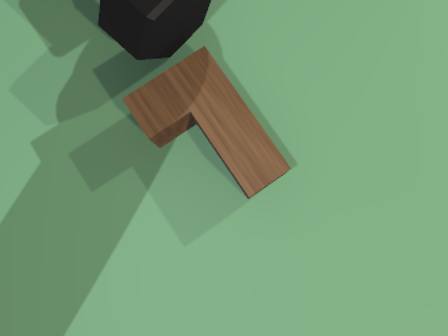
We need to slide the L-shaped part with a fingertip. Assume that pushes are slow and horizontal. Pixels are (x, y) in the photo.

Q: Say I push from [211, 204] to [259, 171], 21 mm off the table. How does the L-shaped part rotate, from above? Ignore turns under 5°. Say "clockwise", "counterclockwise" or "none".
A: counterclockwise
